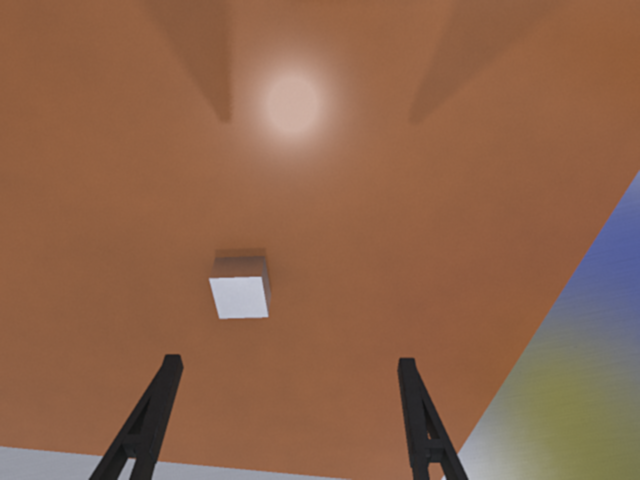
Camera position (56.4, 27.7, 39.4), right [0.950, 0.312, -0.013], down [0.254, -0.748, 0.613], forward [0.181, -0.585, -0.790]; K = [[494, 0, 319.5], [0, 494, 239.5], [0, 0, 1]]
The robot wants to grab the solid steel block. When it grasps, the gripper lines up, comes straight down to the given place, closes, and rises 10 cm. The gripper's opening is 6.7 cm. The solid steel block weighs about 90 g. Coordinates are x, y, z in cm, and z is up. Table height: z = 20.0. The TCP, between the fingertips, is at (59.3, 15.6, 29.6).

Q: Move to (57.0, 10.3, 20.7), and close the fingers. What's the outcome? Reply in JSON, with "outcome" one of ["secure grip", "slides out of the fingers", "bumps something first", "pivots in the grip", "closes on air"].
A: {"outcome": "secure grip"}

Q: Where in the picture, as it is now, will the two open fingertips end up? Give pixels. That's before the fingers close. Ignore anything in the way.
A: (162, 273) and (294, 274)
